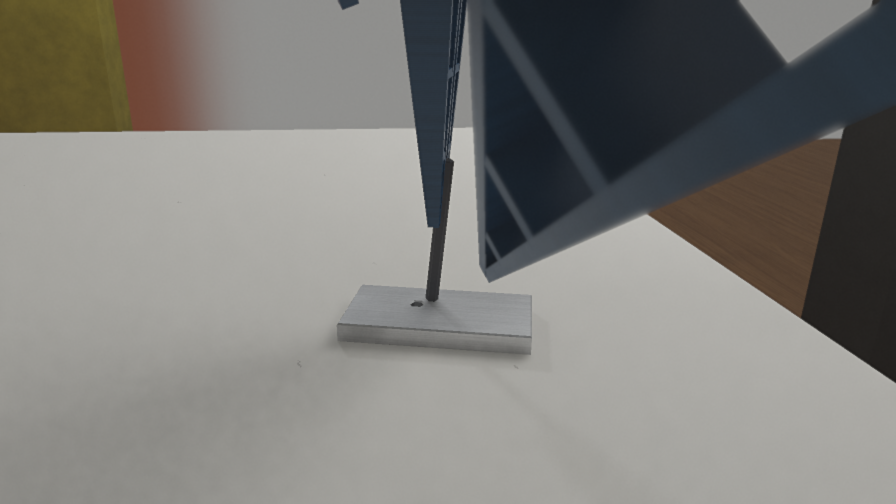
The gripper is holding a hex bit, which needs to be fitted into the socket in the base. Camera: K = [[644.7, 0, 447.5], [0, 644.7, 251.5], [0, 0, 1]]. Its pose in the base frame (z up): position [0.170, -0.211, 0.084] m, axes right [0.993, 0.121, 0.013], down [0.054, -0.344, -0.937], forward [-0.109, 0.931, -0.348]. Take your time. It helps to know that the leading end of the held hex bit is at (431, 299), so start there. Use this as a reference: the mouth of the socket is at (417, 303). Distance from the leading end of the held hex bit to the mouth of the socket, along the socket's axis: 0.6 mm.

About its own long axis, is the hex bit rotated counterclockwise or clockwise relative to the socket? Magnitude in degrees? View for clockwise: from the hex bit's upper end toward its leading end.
Can't tell exactly from this view: probably between 9 degrees clockwise and 27 degrees counterclockwise. I'd look again from closer, or from another side.
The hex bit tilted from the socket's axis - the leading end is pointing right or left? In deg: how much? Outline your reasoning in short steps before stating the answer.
Leading end at (431, 299)
50 mm back along its center line: (443, 191)
If it were straight, that would be at (432, 187)
The difference has a component of 11.4 px right
At about 2.46 px/mm, that's 11.4 / 2.46 = 4.6 mm
Its upper end leans asin(4.6 / 50) = 5° that way, so its leading end points left
Final answer: 5 degrees left
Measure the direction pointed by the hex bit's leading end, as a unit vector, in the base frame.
[-0.10, 0.07, -0.99]
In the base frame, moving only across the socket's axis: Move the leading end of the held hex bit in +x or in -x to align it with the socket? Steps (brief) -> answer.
Move right ≈ -6.4 mm, along [0.99, 0.16, 0.00]
Move away from the camera ≈ -3.1 mm, along [-0.16, 0.99, 0.00]
x: -6.4 × 0.99 + -3.1 × -0.16 = -5.8 mm
Final answer: -x
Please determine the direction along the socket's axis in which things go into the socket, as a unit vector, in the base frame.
[0.00, 0.00, -1.00]
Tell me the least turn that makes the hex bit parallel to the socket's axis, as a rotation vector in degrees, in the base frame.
[-4, -6, 0]
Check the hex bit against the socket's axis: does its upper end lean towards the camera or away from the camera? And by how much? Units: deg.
5 degrees towards
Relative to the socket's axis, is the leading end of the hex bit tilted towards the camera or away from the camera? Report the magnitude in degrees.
5 degrees away
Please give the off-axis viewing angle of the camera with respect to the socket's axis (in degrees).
65
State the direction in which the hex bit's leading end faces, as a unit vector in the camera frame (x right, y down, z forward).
[-0.11, 0.90, 0.42]
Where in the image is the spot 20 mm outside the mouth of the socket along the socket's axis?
(416, 260)
